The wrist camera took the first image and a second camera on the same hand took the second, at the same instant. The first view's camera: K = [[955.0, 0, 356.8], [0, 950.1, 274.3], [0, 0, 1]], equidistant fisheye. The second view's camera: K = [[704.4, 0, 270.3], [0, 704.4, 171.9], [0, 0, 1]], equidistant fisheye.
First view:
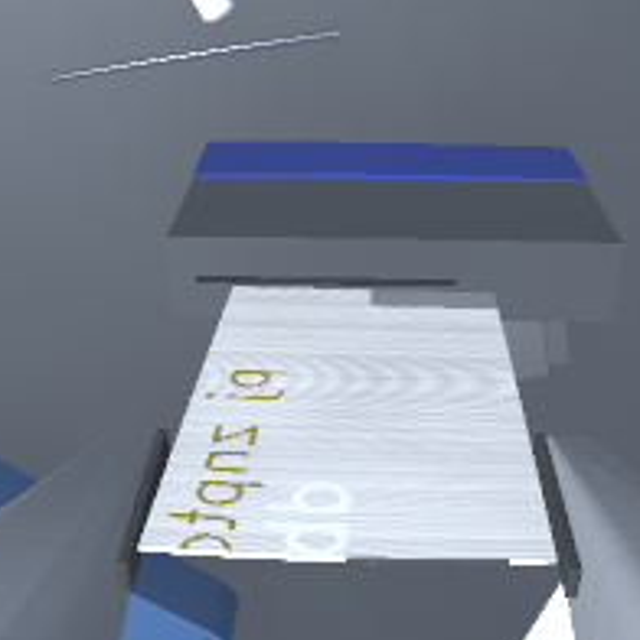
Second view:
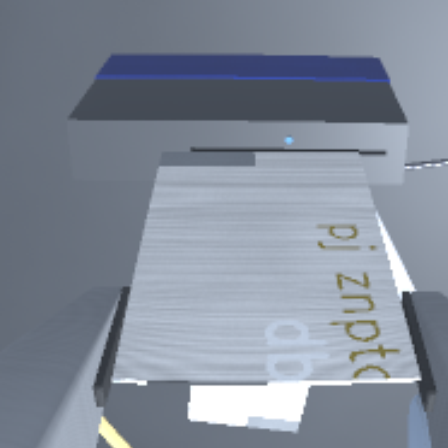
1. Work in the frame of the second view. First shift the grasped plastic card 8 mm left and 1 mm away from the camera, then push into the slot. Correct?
Not yet. That move goes the wrong way. Tilt the grasped plastic card's tail end 3° towards the camera, pivoting on its tip. Shift the grasped plastic card 8 mm right and 1 mm away from the camera. Then slide it straight in.

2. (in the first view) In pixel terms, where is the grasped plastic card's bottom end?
(363, 291)

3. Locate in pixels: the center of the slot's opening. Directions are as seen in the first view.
(325, 281)

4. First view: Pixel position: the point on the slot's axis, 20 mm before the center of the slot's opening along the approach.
(322, 327)

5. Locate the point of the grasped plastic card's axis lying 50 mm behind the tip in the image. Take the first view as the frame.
(355, 416)

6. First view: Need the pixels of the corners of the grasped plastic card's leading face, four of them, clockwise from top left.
(239, 285), (486, 292), (486, 296), (239, 289)

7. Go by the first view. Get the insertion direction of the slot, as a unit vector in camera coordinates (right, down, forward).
[0.00, -0.44, 0.90]

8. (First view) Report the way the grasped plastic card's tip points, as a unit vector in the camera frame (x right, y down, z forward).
[0.03, -0.38, 0.92]

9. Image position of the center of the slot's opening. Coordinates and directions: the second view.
(288, 151)

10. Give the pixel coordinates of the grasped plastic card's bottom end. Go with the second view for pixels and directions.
(260, 152)

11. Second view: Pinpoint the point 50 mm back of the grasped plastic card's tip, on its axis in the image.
(263, 261)

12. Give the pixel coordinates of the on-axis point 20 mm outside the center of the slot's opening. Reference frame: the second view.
(290, 183)

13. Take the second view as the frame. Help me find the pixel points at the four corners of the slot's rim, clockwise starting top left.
(193, 147), (384, 150), (383, 155), (193, 152)

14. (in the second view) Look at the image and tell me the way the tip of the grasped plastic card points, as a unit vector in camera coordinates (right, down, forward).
[-0.02, -0.49, 0.87]

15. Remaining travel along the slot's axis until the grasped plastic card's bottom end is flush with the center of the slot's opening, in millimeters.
3 mm

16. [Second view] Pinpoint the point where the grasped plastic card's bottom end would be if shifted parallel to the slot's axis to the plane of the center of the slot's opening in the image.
(260, 148)

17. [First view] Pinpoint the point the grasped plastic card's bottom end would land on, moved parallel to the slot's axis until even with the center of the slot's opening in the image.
(363, 285)
